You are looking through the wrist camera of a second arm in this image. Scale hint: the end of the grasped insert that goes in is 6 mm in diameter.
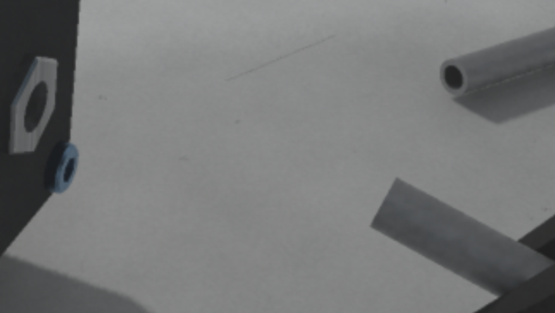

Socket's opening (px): (36, 106)
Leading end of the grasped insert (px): (382, 201)
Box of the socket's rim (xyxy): [24, 81, 47, 132]
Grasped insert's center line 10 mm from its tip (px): (470, 249)
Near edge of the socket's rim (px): (26, 104)
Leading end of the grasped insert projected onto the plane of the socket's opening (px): (43, 99)

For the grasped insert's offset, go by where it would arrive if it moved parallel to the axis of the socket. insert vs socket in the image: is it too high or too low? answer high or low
high

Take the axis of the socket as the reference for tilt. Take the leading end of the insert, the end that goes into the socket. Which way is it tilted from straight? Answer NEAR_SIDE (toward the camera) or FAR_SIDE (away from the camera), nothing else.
NEAR_SIDE

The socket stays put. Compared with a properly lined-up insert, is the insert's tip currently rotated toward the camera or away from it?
The tip is rotated 5° toward the camera.

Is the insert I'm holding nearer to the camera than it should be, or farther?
It's farther than it should be.

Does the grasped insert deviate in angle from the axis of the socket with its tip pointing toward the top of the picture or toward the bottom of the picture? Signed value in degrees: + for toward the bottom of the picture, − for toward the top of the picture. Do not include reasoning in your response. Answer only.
-12

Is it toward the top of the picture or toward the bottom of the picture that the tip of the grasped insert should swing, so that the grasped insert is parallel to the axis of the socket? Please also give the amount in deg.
12 degrees down
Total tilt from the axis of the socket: 13 degrees
